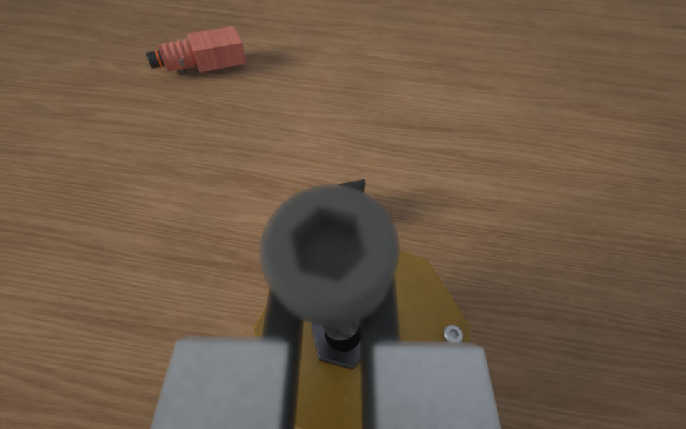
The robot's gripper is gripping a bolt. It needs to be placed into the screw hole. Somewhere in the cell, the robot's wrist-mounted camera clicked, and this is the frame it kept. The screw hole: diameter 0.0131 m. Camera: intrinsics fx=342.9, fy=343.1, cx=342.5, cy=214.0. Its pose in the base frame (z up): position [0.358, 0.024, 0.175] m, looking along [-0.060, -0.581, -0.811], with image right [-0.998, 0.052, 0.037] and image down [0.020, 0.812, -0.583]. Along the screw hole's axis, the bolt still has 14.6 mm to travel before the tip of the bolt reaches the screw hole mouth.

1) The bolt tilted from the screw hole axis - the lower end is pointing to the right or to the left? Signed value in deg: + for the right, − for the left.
2

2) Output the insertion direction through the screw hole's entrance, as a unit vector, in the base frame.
[0.00, 0.00, -1.00]

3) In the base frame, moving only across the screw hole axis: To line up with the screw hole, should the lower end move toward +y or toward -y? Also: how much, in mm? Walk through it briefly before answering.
Move to the right ≈ 1.2 mm, along [-0.99, 0.16, 0.00]
Move away from the viewer ≈ 1.0 mm, along [-0.16, -0.99, 0.00]
y: 1.2 × 0.16 + 1.0 × -0.99 = -0.8 mm
Answer: 0.8 mm -y

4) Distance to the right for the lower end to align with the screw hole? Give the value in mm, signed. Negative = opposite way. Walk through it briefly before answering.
Lower end at (340, 321), screw hole at (343, 332)
Gap along the axis ≈ 14.6 mm
Pushed straight in, it lands at (339, 334)
Its miss has a component of 3.5 px to the left
Scale that way ≈ 2.86 px/mm
Offset = 3.5 / 2.86 = 1.2 mm
Answer: 1.2

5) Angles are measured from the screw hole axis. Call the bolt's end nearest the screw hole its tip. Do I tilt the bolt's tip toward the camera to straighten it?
Yes.

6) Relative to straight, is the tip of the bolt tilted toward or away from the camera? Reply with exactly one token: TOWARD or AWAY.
AWAY

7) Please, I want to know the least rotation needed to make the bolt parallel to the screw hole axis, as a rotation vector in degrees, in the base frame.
[10, -4, 0]

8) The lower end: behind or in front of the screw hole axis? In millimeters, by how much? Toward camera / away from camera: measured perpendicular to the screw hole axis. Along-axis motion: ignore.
1.0 mm in front
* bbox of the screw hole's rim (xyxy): [324, 314, 361, 351]
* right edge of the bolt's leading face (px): (359, 323)
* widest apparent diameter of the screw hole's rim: 38 px
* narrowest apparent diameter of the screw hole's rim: 37 px
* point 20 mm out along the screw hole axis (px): (345, 312)
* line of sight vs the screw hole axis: 17°
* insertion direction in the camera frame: [-0.04, 0.58, 0.81]
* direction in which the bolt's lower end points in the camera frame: [0.02, 0.43, 0.90]
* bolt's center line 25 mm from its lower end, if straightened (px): (343, 288)
